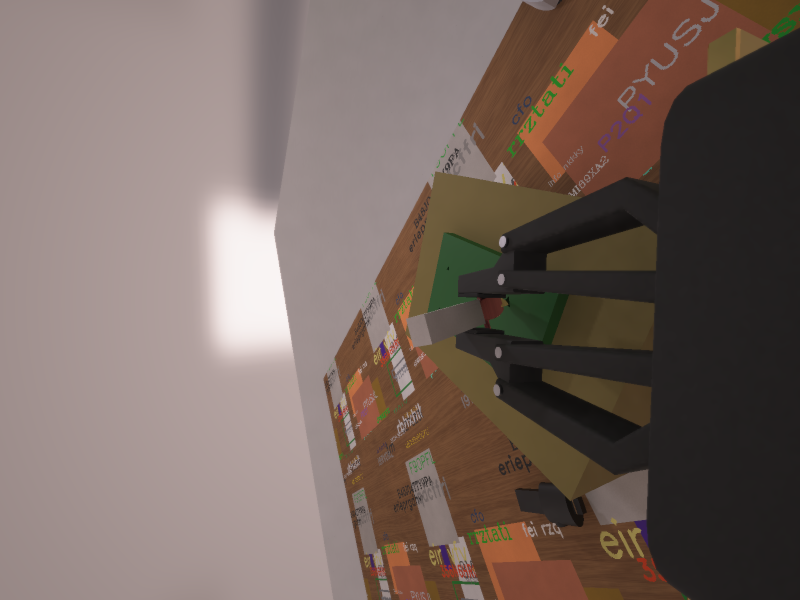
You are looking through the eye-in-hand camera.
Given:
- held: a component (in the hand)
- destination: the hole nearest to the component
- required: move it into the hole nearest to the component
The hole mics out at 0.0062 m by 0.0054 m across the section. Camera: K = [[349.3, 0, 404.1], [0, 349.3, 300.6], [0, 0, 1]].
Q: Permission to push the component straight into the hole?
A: No. Swing the component's rear end 8 deg toward the top of the picture and 16 deg to the far side, pivoting on its tip. Turn it 34 deg clockwise, as seen from its rear end. Then slide it straight in.
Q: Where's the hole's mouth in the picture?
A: (506, 302)
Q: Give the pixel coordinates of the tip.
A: (505, 302)
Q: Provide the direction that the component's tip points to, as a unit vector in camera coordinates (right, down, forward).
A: [0.69, -0.16, 0.71]
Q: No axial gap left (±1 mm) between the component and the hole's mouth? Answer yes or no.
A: Yes
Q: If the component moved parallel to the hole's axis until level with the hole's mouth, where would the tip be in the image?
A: (506, 302)
